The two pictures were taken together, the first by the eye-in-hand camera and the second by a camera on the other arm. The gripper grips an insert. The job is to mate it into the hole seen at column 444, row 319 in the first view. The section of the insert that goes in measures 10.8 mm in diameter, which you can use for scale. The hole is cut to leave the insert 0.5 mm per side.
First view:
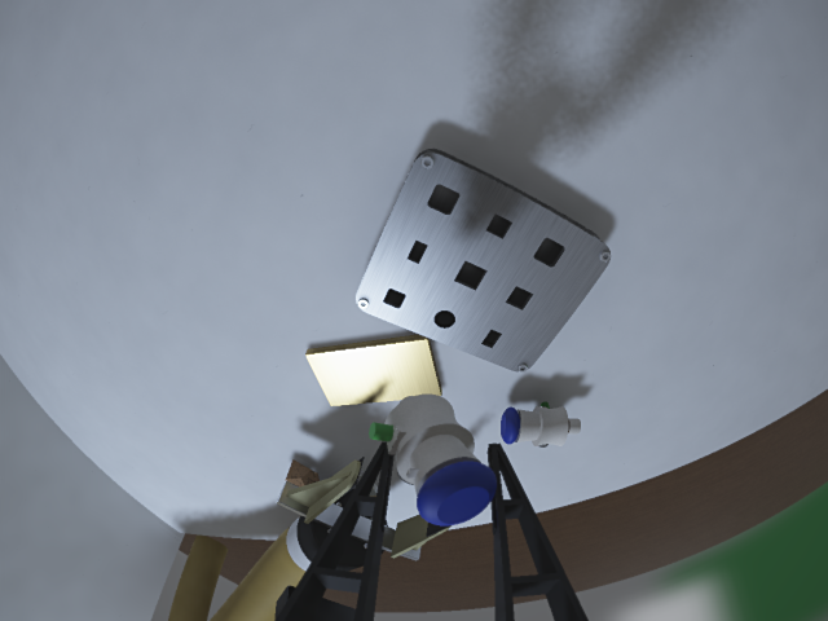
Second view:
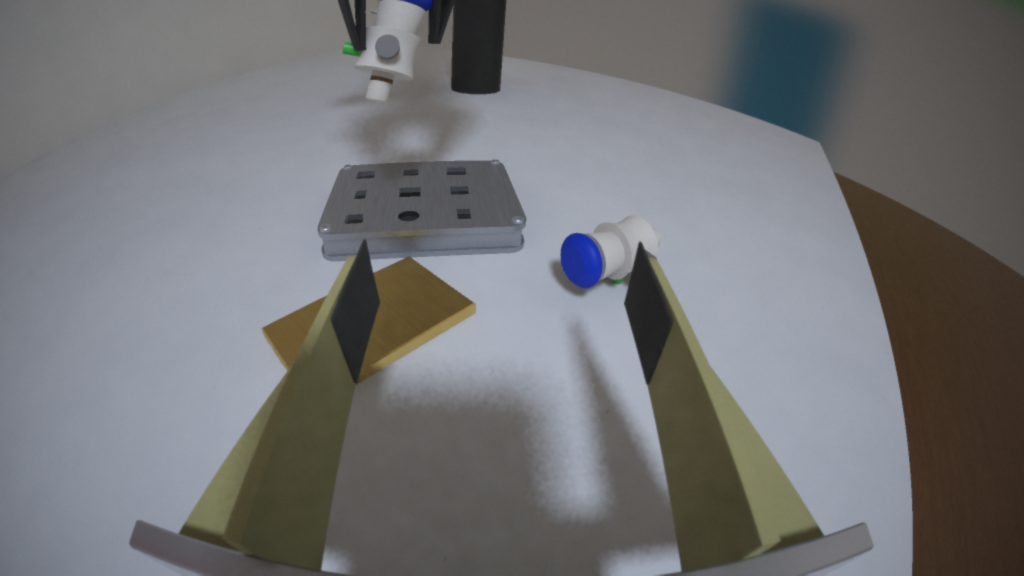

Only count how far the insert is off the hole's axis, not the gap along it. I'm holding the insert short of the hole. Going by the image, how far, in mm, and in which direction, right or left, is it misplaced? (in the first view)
13.9 mm, left
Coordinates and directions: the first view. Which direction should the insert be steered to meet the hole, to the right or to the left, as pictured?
It should be steered to the right.
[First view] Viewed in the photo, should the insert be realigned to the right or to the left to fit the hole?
Right
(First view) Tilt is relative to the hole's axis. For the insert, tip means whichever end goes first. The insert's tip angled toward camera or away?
away
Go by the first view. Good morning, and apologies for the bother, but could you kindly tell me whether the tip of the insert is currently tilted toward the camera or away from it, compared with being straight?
Away
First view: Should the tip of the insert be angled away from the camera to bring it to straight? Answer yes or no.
no
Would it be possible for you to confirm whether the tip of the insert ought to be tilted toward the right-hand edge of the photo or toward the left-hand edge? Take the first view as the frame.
It ought to be tilted toward the right-hand edge.
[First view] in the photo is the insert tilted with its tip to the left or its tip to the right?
left
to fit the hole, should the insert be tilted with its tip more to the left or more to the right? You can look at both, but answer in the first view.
right
